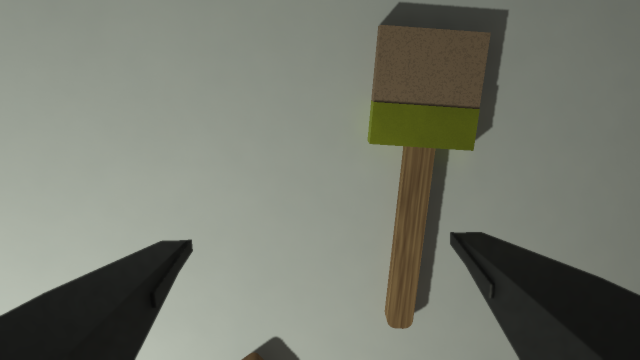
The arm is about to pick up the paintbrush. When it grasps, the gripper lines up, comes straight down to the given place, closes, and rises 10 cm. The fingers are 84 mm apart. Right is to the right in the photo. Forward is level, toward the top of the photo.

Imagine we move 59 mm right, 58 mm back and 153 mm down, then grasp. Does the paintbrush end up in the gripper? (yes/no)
yes
